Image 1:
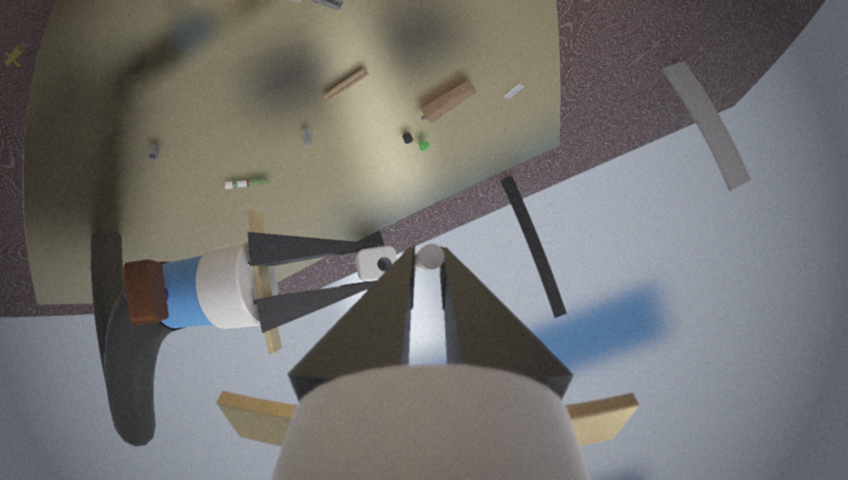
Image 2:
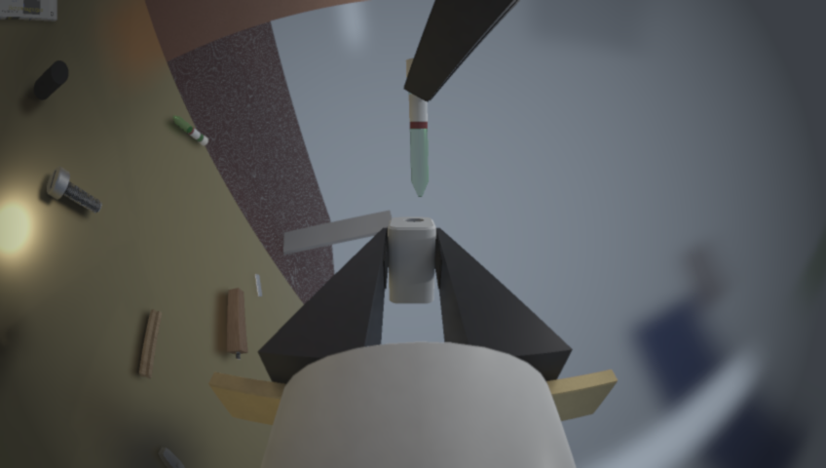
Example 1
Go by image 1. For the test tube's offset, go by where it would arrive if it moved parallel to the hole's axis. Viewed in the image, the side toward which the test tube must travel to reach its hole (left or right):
Left
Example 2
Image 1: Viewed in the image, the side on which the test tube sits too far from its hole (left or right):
Right
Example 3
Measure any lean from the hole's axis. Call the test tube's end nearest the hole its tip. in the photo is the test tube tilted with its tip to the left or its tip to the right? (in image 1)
right
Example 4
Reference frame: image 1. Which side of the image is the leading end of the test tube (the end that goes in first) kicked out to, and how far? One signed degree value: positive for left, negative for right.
-5.1°
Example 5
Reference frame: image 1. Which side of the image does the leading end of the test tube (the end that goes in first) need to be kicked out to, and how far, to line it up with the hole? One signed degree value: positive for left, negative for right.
5.1°
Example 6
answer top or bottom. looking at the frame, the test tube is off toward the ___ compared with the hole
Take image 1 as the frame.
bottom
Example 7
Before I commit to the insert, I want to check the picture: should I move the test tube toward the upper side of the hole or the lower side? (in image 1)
Move it toward the upper side in the picture.
